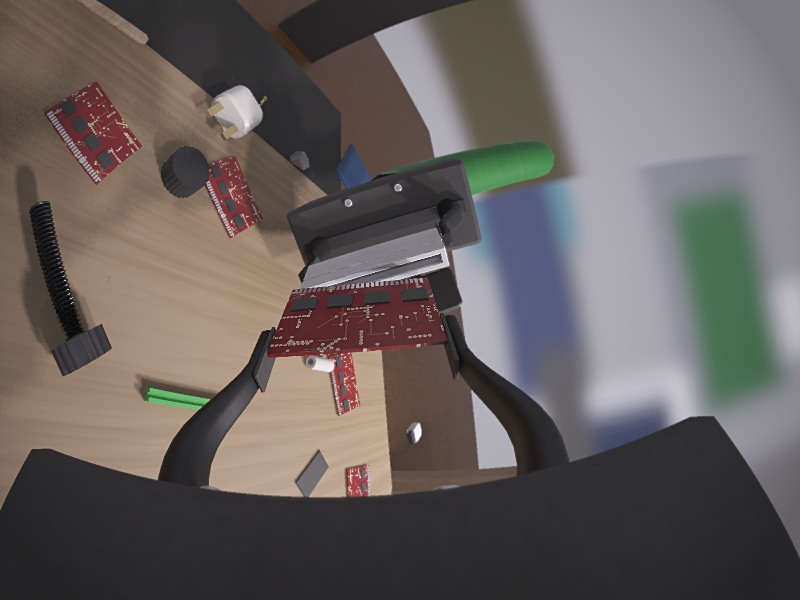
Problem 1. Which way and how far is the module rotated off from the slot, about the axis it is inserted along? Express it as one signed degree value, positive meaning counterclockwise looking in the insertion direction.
-13°

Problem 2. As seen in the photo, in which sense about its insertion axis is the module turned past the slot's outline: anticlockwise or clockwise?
clockwise

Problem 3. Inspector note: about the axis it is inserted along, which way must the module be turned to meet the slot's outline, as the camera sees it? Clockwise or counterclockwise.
counterclockwise

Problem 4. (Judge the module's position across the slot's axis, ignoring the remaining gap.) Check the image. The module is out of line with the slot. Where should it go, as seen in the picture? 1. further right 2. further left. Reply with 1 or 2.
1

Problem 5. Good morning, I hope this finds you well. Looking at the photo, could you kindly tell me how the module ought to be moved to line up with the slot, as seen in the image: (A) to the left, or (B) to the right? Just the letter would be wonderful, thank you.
B

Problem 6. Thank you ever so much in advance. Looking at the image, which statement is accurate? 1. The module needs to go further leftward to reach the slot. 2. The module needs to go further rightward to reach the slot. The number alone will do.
2

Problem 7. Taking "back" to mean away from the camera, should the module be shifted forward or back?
forward

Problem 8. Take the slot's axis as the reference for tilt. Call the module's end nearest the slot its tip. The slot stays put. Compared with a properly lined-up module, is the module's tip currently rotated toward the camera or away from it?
The tip is rotated 2° away from the camera.

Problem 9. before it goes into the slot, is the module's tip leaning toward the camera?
no
